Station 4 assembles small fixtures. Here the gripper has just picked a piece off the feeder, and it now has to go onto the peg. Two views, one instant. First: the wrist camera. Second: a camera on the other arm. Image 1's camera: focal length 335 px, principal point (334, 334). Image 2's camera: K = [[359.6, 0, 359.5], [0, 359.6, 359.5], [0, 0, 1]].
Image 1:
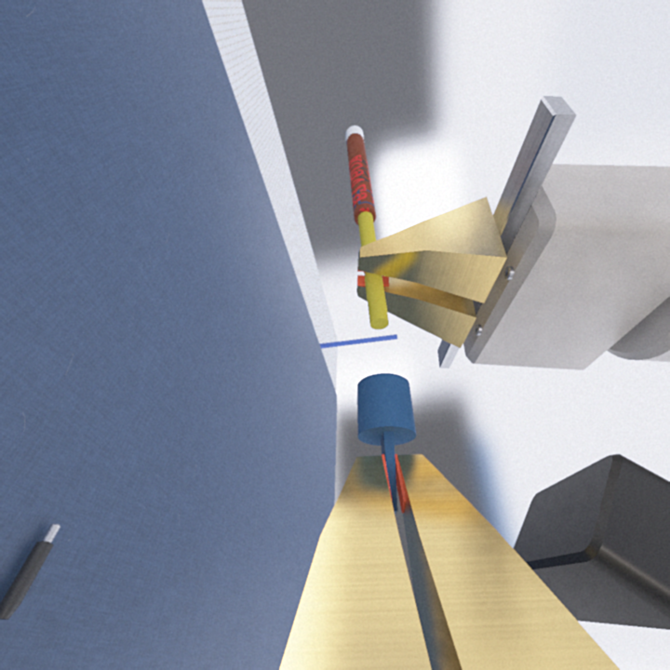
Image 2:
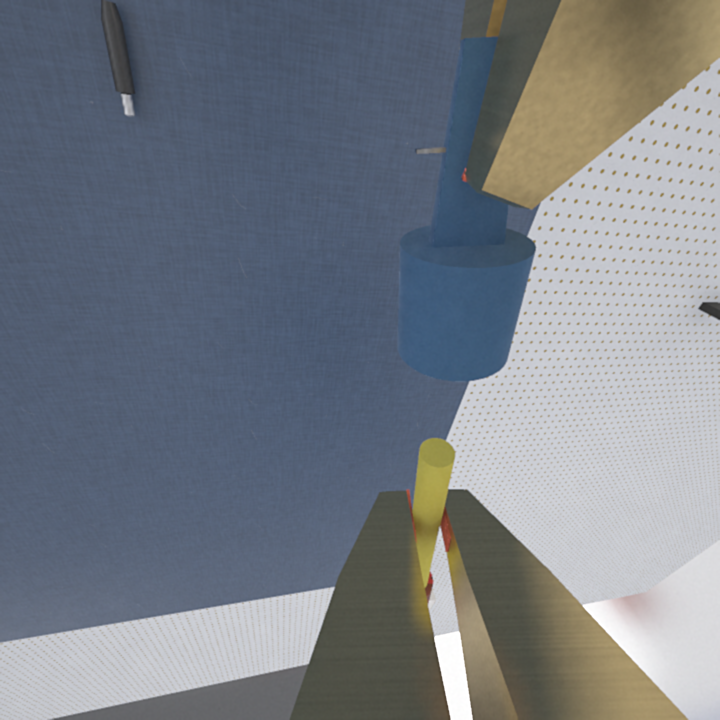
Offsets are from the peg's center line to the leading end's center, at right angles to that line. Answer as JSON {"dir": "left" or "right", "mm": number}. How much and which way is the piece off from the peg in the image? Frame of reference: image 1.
{"dir": "left", "mm": 2}
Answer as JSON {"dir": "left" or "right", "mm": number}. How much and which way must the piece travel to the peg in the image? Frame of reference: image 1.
{"dir": "right", "mm": 2}
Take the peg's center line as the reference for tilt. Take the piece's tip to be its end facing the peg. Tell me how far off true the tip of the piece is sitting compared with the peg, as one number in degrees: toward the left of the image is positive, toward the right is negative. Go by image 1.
-2°
